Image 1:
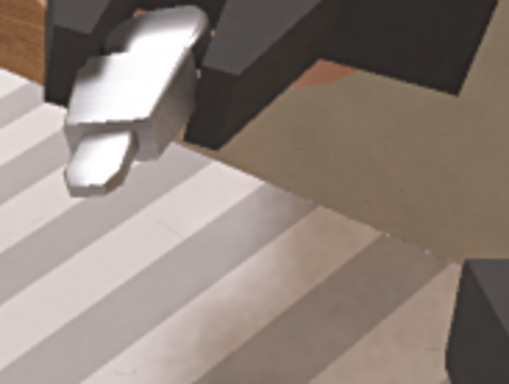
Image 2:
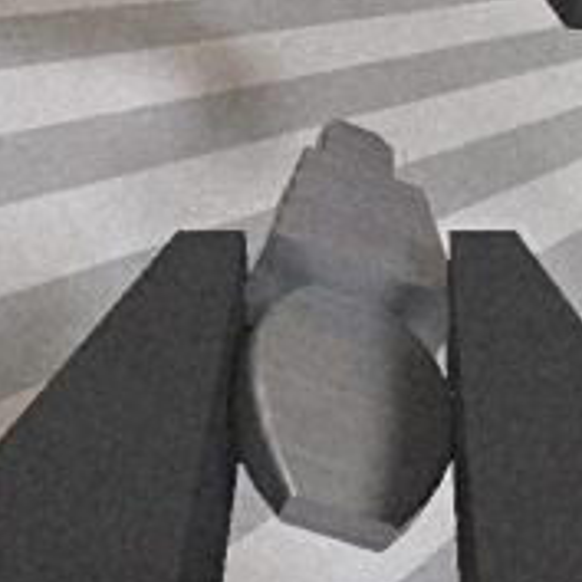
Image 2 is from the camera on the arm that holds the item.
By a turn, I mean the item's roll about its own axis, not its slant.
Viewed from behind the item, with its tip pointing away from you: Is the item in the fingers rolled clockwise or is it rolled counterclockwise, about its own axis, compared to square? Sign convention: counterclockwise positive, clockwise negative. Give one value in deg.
-25
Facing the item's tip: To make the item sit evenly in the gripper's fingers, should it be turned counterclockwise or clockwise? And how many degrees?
Clockwise, 25°
